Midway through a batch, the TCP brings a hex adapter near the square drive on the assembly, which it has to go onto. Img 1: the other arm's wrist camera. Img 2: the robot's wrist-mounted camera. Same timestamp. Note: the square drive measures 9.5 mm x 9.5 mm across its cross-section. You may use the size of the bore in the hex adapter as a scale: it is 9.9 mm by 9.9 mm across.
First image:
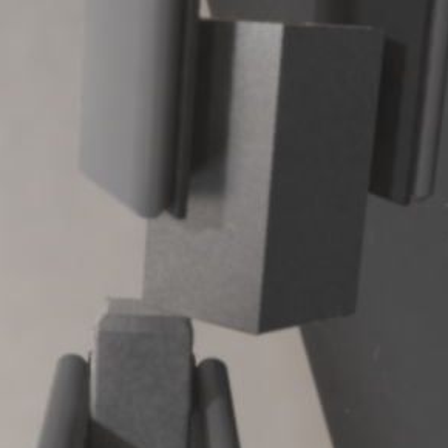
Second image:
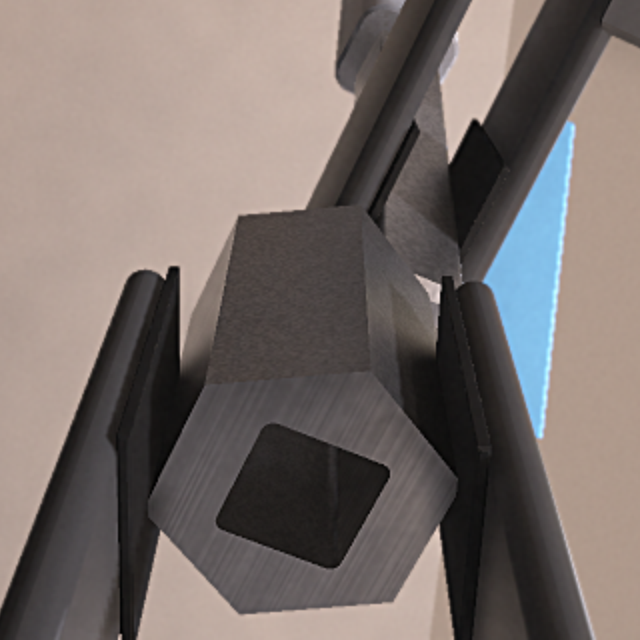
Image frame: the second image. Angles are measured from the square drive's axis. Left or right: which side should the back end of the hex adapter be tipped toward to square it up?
Left

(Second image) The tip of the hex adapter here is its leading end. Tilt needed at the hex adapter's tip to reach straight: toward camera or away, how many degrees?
Toward, 9°

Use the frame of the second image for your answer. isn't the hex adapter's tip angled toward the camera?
no

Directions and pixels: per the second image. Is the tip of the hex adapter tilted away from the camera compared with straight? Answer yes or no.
yes

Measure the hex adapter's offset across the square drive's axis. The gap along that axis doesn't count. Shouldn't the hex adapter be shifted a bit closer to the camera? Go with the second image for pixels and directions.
No

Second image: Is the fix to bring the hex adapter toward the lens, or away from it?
Away from the lens, 3.3 mm.

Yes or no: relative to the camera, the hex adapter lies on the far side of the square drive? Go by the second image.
No

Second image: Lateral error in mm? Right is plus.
-9.1 mm

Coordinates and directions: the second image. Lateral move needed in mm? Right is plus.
9.1 mm
